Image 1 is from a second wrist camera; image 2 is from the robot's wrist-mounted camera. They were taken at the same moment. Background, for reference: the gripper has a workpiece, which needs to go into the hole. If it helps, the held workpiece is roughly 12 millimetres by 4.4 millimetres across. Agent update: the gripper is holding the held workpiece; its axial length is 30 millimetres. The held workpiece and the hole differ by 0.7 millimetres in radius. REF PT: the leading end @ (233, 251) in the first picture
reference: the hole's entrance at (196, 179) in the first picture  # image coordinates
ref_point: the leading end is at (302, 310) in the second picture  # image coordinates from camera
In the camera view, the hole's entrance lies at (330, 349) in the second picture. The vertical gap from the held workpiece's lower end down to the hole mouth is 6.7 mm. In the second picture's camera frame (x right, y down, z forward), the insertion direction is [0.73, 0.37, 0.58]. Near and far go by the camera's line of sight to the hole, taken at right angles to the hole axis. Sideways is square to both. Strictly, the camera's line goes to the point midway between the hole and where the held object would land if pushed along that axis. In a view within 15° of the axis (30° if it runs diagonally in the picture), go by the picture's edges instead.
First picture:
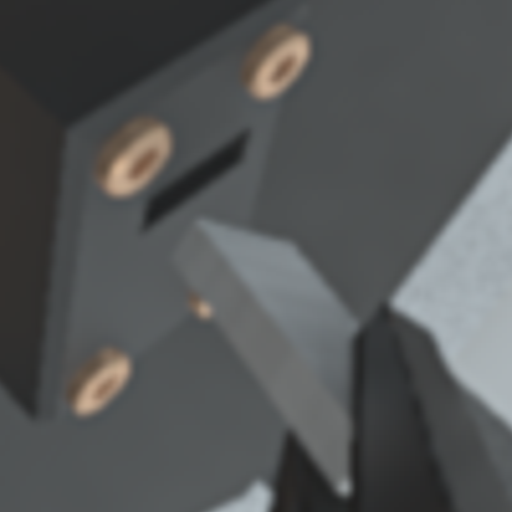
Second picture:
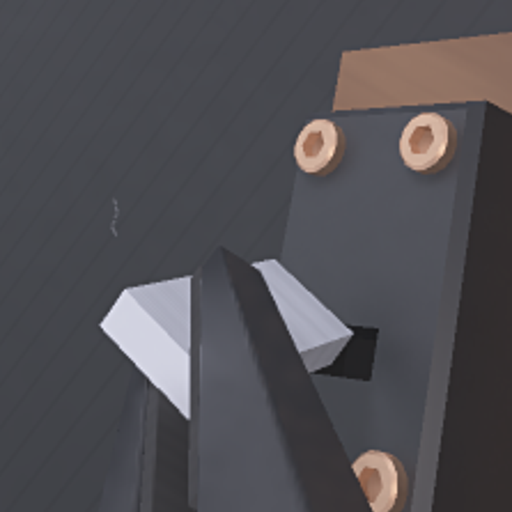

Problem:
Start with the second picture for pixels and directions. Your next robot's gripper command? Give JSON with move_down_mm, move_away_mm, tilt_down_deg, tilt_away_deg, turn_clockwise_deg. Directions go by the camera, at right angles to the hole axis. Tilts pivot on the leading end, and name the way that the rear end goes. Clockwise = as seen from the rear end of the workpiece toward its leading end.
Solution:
{"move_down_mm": 3.0, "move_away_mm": 0.8, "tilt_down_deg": -15, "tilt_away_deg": 21, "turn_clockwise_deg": -37}
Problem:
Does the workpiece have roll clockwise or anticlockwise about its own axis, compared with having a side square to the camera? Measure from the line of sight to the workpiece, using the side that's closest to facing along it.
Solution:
Anticlockwise
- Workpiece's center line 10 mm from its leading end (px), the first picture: (285, 318)
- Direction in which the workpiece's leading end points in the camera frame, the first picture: [-0.51, -0.46, 0.73]
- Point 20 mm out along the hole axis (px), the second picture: (201, 309)
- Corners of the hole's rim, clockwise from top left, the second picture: (292, 319), (378, 328), (370, 381), (283, 369)
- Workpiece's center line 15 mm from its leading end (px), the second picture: (235, 330)
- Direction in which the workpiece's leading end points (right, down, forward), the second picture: [0.51, 0.09, 0.85]
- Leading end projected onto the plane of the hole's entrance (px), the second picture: (342, 324)
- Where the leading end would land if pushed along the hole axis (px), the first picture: (183, 205)
